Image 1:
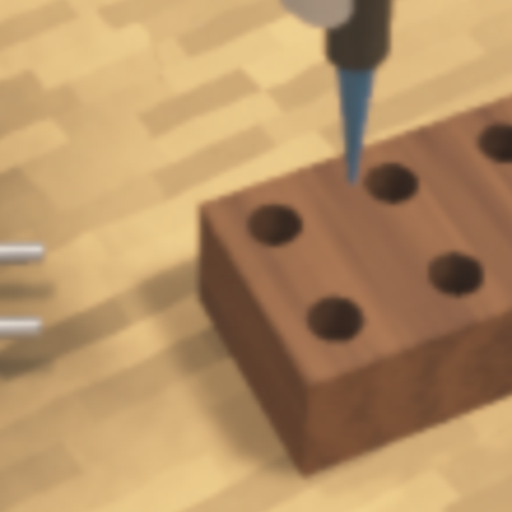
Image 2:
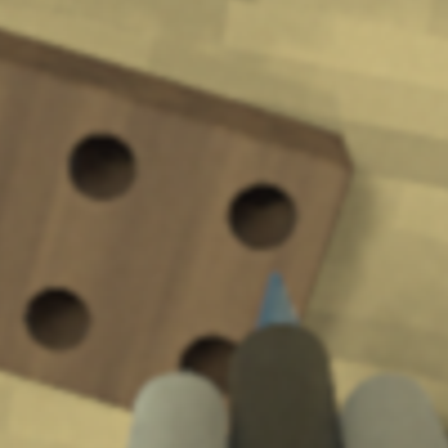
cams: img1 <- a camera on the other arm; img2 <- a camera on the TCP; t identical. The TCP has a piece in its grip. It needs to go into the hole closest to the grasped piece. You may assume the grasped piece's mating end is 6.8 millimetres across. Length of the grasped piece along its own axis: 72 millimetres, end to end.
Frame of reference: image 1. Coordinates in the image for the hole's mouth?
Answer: (335, 319)

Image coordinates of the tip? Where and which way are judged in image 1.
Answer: (351, 181)

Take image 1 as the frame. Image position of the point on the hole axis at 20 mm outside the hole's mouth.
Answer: (340, 248)

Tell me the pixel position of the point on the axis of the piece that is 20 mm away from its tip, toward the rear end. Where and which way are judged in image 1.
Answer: (355, 91)

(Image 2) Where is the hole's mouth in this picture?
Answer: (262, 216)

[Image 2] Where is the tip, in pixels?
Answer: (275, 277)

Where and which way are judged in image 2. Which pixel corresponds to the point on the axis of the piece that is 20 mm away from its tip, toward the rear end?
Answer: (278, 337)

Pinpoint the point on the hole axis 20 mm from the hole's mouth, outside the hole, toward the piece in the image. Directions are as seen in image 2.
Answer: (262, 252)

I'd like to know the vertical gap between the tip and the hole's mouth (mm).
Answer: 40.3

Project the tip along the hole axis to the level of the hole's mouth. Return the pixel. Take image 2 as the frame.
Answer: (271, 200)

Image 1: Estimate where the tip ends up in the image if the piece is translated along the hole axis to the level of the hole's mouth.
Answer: (339, 331)

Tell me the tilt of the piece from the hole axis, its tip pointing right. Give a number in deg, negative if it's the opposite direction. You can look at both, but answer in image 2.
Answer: 0

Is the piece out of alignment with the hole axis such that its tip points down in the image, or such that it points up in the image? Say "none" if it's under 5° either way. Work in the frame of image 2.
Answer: none

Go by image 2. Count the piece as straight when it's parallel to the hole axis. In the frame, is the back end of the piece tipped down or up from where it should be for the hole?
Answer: down
